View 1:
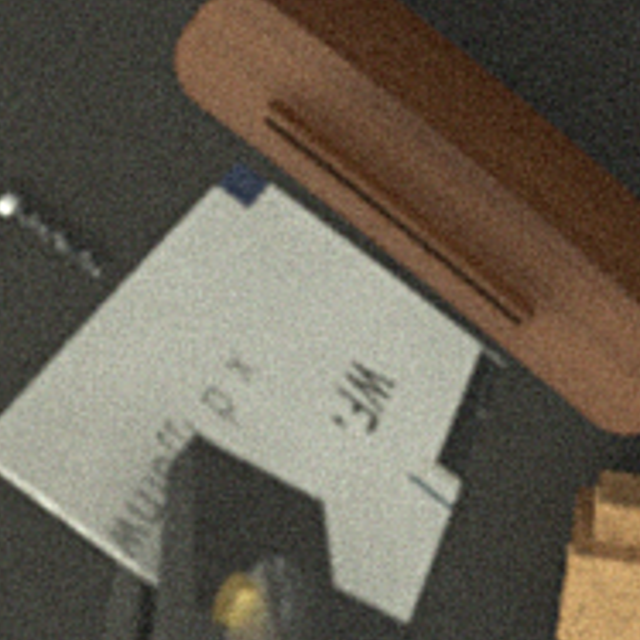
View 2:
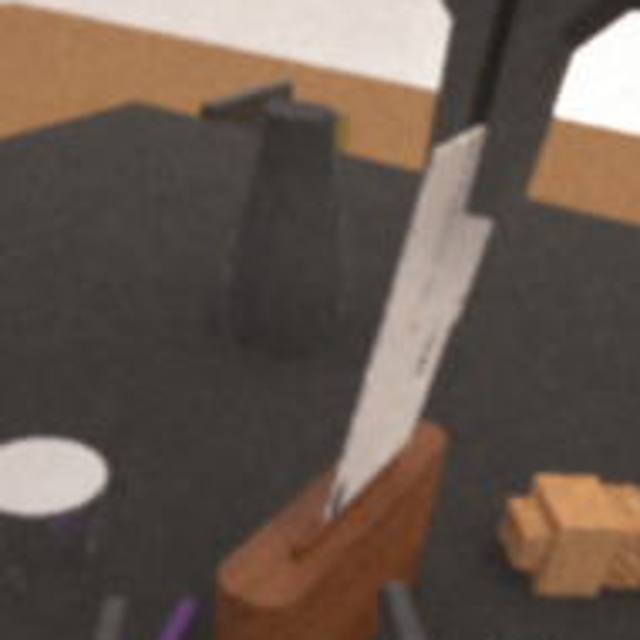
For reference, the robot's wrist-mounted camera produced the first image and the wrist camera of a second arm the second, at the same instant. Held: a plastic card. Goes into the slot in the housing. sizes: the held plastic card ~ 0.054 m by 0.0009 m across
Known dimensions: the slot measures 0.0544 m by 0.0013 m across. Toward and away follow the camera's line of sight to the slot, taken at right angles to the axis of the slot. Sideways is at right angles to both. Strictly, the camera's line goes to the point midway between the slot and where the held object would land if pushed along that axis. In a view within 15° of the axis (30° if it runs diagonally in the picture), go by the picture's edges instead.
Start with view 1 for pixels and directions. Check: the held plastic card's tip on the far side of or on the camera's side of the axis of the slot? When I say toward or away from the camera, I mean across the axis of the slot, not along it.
Far side

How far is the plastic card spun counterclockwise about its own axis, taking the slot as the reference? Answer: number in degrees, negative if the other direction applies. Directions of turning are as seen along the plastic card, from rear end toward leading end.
1

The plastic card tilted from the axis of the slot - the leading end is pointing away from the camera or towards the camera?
Towards

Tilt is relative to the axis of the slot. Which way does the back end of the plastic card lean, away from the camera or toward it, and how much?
Away from the camera, 7 degrees.
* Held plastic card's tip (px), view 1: (372, 263)
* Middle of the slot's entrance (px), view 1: (395, 221)
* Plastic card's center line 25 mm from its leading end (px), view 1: (328, 335)
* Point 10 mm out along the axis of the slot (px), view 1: (384, 240)
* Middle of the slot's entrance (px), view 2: (350, 491)
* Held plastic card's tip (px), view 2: (373, 472)
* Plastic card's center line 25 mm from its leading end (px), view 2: (400, 391)
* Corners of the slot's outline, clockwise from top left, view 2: (298, 537), (390, 449), (394, 451), (303, 539)
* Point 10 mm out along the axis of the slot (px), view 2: (355, 460)
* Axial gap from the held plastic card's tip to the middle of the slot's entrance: 7.8 mm
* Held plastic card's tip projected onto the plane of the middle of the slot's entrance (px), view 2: (369, 496)
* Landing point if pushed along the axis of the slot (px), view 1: (381, 248)

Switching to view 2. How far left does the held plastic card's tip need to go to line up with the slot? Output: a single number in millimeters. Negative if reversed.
5.3

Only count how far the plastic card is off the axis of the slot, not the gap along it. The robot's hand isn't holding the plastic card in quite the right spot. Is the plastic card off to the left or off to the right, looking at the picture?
It's off to the right.
